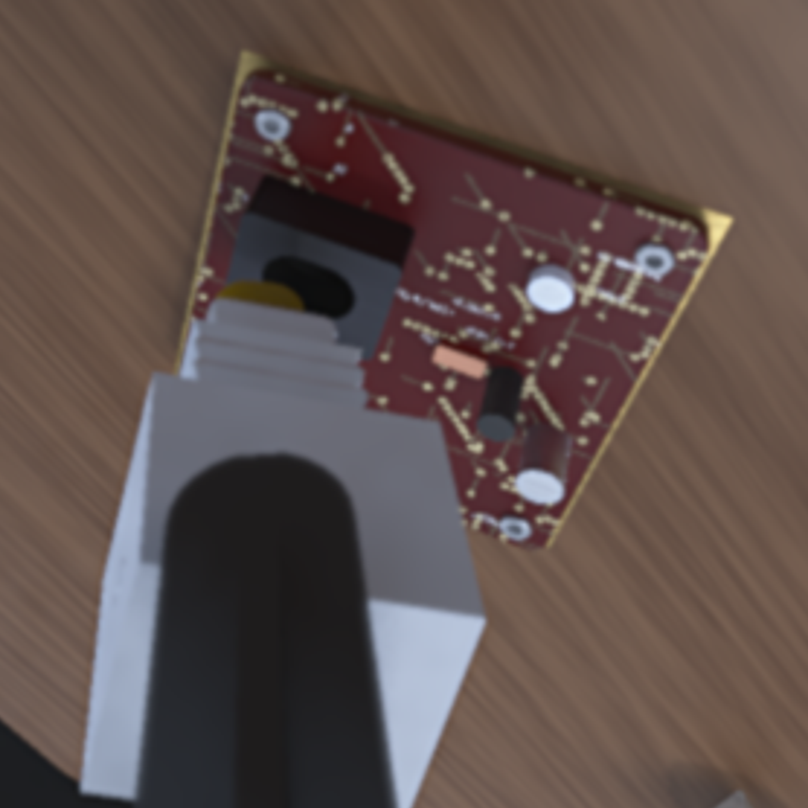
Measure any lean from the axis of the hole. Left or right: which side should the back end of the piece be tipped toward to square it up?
Left
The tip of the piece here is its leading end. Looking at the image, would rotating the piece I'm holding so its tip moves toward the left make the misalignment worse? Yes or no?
Yes
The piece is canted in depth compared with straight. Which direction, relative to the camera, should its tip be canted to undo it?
Toward the camera
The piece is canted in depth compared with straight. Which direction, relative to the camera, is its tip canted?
Away from the camera
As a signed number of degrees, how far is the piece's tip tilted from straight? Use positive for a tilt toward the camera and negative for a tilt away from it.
-17°
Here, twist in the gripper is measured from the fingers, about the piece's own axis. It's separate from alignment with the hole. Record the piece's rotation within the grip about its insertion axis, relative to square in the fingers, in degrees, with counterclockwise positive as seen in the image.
-18°
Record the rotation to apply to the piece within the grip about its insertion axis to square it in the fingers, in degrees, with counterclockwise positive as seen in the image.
+18°
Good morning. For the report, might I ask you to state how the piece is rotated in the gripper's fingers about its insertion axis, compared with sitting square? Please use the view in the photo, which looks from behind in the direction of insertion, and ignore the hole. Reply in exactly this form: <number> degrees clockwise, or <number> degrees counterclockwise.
18 degrees clockwise
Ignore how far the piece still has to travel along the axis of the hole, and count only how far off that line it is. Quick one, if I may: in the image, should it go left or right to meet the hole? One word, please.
right
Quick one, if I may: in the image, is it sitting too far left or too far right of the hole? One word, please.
left
